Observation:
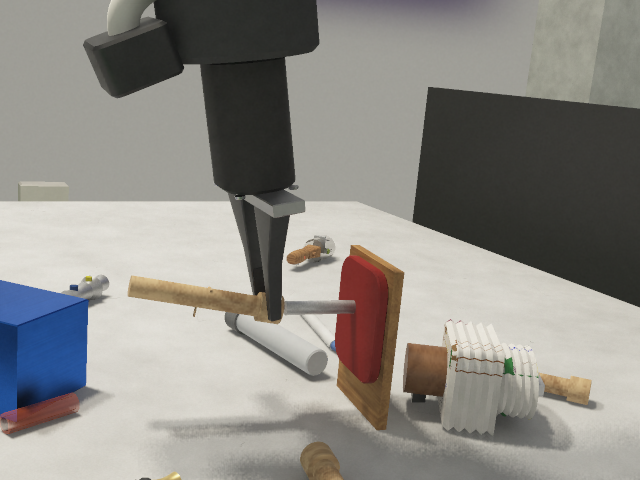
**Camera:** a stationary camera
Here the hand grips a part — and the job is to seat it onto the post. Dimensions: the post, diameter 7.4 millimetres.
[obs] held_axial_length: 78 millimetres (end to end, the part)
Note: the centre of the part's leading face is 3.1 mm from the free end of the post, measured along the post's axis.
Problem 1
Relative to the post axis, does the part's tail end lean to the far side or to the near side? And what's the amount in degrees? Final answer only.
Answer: 1° to the far side

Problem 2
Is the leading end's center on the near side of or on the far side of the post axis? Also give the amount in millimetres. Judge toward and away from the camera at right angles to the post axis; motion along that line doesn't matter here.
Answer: 1.1 mm to the near side

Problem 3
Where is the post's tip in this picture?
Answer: (285, 308)

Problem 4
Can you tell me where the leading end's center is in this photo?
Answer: (280, 309)

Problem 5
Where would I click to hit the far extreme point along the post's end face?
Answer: (282, 308)

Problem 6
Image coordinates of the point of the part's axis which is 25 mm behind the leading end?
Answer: (233, 302)

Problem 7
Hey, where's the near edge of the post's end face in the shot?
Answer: (287, 308)

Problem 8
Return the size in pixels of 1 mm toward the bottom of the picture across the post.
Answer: 1.9

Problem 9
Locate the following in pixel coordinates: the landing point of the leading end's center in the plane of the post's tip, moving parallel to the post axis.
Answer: (285, 309)

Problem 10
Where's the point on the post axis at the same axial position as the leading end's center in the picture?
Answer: (279, 308)
